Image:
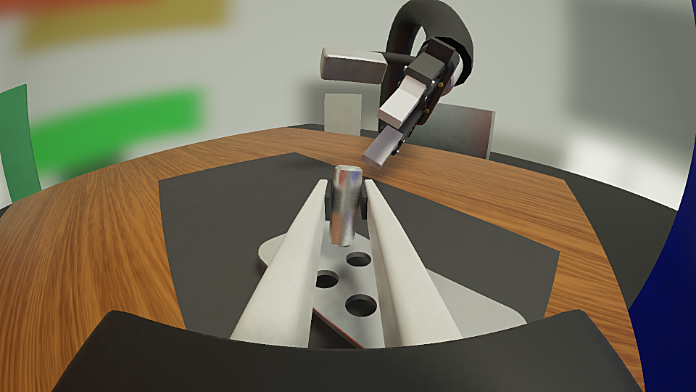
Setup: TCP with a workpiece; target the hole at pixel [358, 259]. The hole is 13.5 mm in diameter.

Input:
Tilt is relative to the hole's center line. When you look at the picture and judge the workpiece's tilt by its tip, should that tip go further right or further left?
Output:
The tip should go further right.
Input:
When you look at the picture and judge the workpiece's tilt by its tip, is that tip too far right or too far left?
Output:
The tip is too far left.
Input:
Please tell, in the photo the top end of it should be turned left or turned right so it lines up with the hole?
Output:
left
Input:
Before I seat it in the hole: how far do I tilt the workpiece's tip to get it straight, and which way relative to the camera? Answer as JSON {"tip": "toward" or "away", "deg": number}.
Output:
{"tip": "away", "deg": 11.5}
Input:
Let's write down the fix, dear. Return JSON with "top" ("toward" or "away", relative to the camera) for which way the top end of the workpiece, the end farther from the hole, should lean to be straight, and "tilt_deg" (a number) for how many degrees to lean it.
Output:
{"top": "toward", "tilt_deg": 11.5}
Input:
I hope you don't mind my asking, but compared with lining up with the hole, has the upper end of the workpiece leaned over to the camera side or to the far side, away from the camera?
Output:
Far side
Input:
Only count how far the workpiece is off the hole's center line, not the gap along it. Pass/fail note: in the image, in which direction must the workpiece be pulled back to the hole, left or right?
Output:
Right
